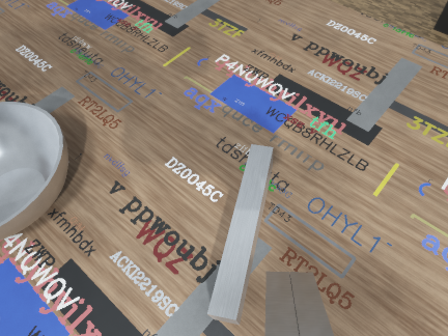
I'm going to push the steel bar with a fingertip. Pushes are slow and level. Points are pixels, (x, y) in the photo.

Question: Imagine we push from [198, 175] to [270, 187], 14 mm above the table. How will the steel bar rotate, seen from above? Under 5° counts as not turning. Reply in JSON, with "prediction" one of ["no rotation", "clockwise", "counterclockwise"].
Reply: {"prediction": "clockwise"}
